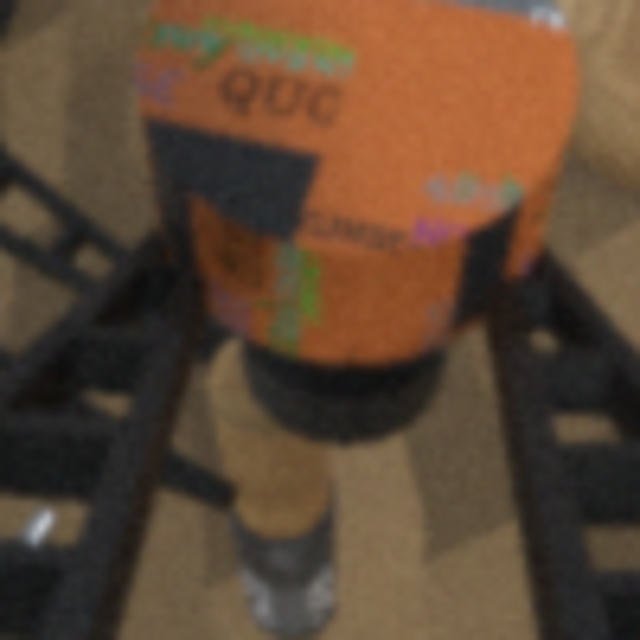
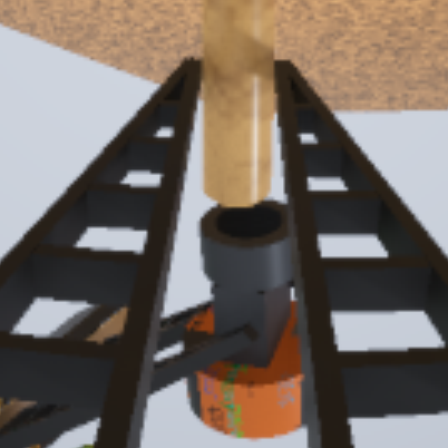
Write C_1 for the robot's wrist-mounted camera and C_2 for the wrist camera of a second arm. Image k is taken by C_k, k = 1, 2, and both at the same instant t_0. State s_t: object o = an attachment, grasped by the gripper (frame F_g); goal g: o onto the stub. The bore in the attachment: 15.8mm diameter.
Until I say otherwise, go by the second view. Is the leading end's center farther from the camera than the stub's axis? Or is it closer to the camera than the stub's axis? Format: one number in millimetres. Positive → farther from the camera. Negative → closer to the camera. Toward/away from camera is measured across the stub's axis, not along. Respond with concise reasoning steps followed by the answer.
The second view: leading end at (248, 220), stub at (236, 195)
The first view: leading end at (344, 354), stub at (268, 376)
Let g be the gap along the axis, d the offset away from the second view's camera, and s the offset to the right in the second view
s ≈ 2.8 mm
In the second view it looks 6.0 mm out along the axis: 0.86 g - 0.5 d = 6.0
In the first view it looks 8.9 mm across the axis (right is positive): 0.8 d + 0.6 s = 8.9
Solving: g = 12.2 mm, d = 9.0 mm
Answer: 9.0

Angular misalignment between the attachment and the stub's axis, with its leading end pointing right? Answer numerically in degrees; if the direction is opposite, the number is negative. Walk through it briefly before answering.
Leading end at (248, 220)
50 mm back along its center line: (257, 376)
If it were straight, that would be at (245, 374)
The difference has a component of 12.6 px right
At about 3.83 px/mm, that's 12.6 / 3.83 = 3.3 mm
Its tail end leans asin(3.3 / 50) = 4° that way, so its leading end points left
Answer: -4

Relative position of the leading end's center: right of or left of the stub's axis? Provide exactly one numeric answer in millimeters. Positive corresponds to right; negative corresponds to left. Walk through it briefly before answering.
Leading end at (248, 220), stub at (236, 195)
Gap along the axis ≈ 12.2 mm
Pushed straight on, it lands at (249, 175)
Its miss has a component of 12.6 px right
Scale that way ≈ 4.53 px/mm
Offset = 12.6 / 4.53 = 2.8 mm
Answer: 2.8
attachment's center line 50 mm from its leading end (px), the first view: (356, 98)
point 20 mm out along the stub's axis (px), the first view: (261, 309)
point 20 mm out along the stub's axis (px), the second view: (235, 269)
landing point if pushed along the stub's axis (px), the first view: (343, 392)

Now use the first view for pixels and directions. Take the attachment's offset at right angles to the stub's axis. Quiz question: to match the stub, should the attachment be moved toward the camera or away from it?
Away from it
